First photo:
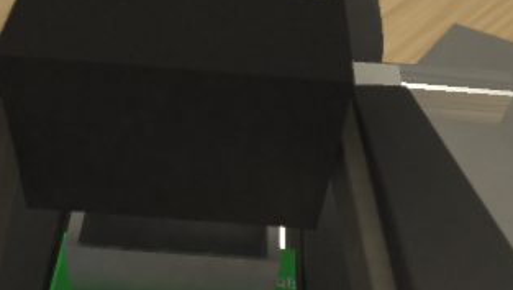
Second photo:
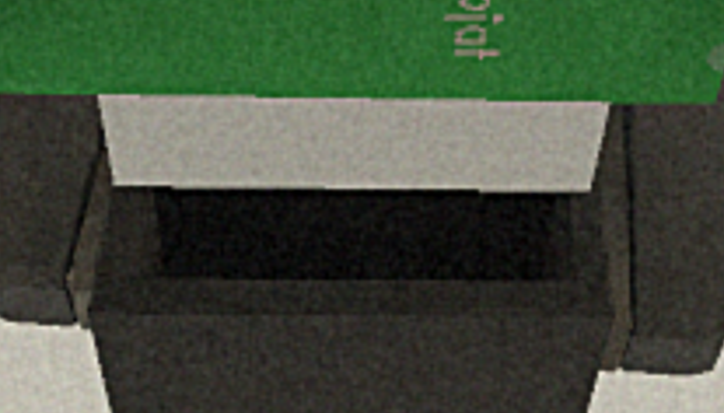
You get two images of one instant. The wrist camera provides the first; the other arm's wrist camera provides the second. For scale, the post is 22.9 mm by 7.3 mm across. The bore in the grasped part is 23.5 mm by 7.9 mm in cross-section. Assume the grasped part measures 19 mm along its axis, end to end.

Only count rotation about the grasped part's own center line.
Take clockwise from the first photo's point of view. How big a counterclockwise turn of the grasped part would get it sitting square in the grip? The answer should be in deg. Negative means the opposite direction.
5
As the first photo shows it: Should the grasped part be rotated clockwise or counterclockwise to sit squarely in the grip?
Counterclockwise
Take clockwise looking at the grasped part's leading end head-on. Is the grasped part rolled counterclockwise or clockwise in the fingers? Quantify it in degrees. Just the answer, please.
5° counterclockwise
